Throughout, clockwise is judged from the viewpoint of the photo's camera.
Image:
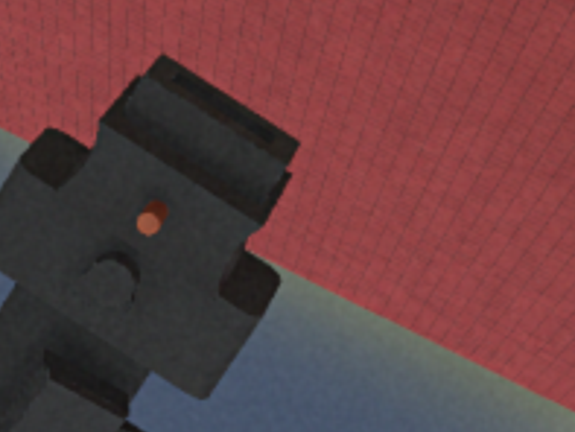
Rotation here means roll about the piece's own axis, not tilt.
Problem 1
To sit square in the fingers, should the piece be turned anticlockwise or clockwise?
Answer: anticlockwise
